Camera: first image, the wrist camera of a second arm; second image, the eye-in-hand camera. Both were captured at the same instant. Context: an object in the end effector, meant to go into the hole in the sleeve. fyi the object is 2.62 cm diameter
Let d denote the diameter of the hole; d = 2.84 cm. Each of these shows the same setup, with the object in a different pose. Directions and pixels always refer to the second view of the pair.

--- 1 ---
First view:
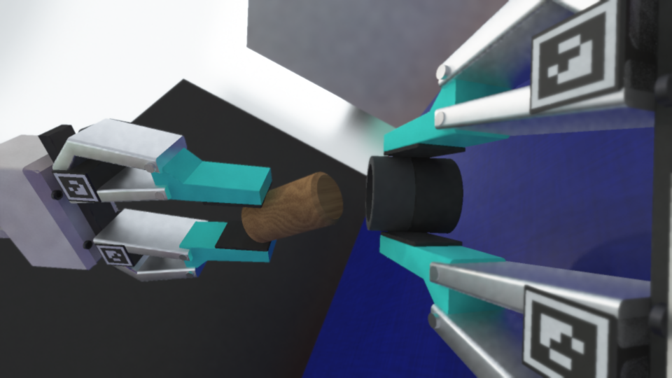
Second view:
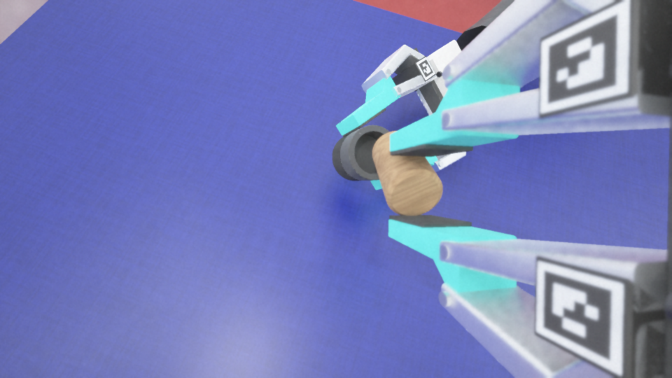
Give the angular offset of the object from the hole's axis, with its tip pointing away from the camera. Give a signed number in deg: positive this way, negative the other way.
22
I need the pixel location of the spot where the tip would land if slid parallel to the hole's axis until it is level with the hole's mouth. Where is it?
(380, 153)
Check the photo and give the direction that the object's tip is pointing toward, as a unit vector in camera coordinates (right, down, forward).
[-0.02, -0.53, 0.85]

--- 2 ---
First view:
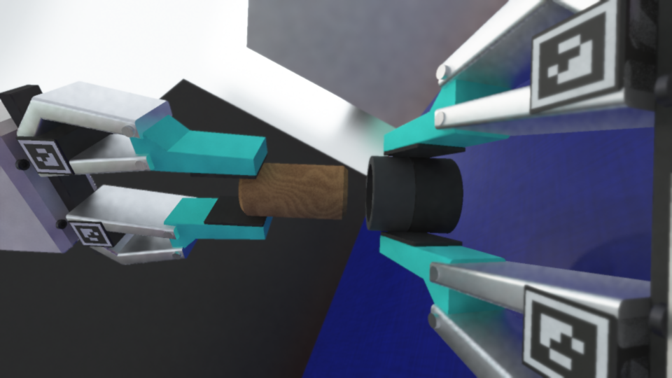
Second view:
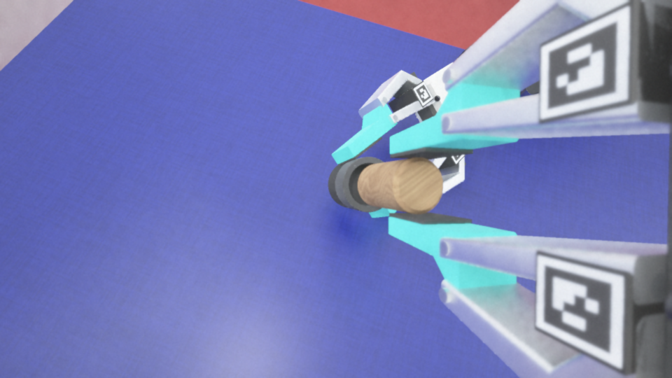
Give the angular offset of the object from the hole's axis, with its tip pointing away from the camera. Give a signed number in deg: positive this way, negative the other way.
0
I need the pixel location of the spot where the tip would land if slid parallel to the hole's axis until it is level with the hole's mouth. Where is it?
(369, 185)
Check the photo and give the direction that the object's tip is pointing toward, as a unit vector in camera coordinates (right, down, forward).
[-0.26, -0.01, 0.97]

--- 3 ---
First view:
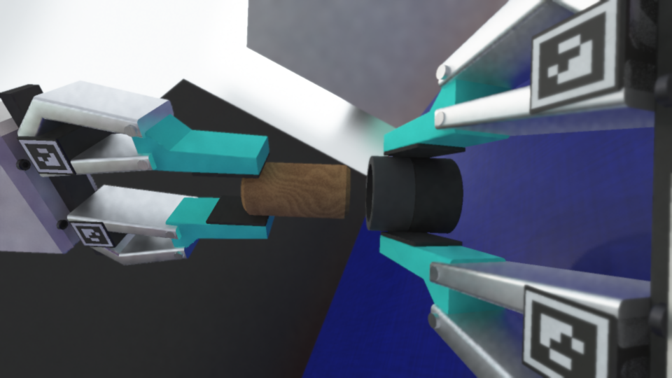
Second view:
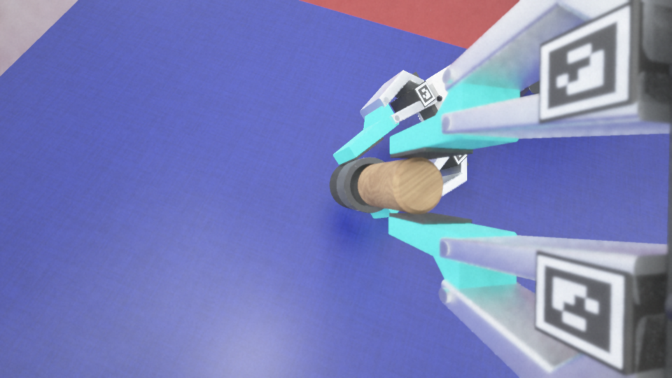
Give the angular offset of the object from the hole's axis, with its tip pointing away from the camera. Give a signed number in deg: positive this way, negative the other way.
0
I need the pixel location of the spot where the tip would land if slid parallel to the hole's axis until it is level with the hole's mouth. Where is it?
(370, 185)
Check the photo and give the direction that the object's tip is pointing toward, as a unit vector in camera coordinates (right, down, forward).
[-0.25, -0.01, 0.97]

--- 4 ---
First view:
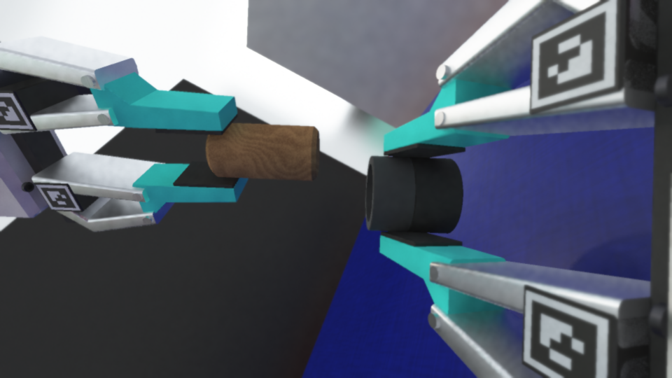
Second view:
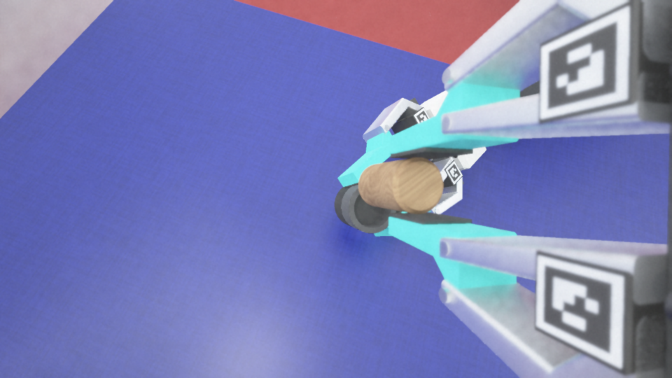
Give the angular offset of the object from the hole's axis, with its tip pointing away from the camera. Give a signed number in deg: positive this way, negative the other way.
0
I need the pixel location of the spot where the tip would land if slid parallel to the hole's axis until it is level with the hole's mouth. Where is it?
(362, 185)
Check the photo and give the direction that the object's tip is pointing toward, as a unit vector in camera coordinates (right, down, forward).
[-0.25, -0.01, 0.97]

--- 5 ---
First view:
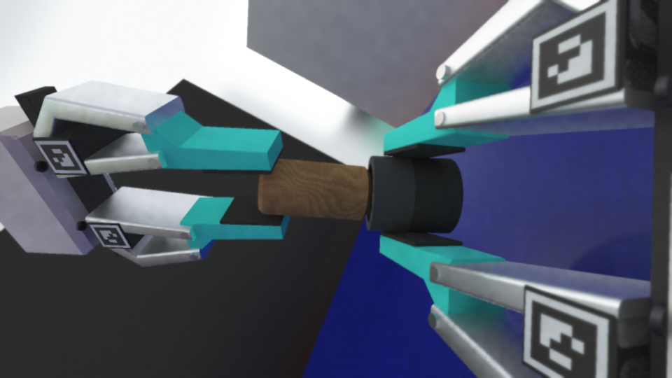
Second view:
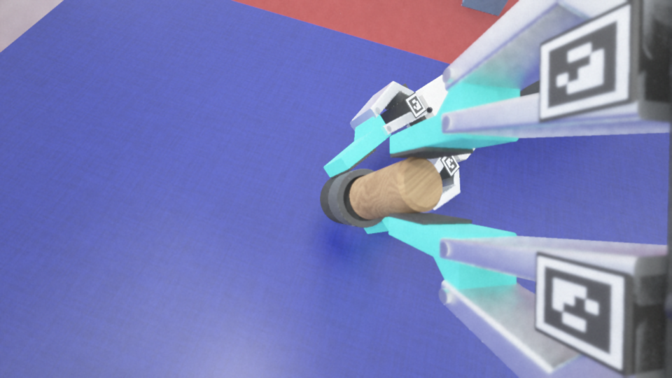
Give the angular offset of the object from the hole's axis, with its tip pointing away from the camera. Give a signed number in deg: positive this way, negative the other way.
-7
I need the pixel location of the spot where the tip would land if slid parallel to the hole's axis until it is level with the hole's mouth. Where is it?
(366, 198)
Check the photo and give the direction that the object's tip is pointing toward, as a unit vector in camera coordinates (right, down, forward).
[-0.41, 0.17, 0.90]

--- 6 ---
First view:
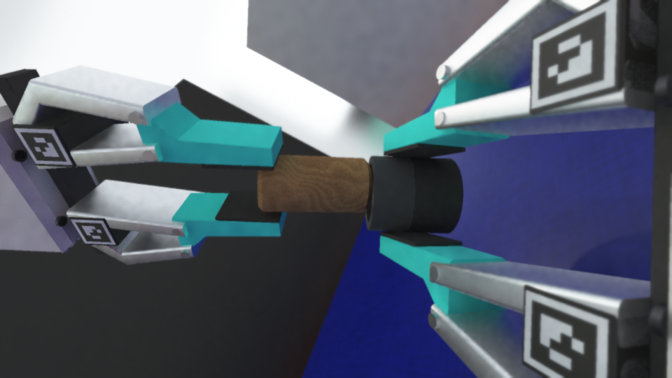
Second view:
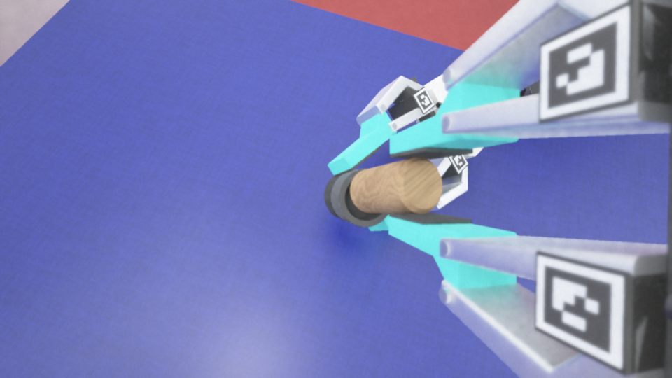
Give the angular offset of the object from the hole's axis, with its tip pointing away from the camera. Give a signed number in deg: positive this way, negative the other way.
-8
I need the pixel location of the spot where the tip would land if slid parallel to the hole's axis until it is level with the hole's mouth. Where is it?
(366, 191)
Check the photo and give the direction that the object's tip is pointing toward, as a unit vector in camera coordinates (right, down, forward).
[-0.40, 0.07, 0.91]
